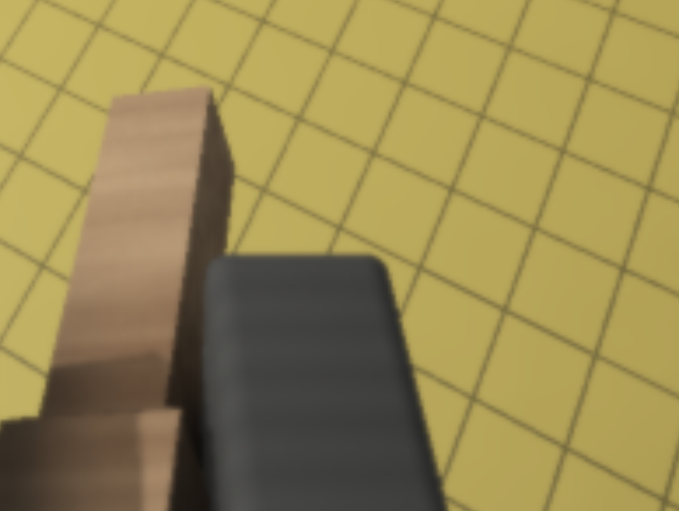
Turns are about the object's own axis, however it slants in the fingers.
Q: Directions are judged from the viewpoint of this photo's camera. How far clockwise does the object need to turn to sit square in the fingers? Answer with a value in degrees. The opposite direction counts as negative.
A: 16
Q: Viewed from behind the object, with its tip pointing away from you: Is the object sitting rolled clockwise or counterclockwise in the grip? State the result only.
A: Counterclockwise
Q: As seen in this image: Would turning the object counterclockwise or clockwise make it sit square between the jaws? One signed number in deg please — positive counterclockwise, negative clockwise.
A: -16
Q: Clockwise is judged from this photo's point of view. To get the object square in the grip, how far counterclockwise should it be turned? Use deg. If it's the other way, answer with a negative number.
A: -16
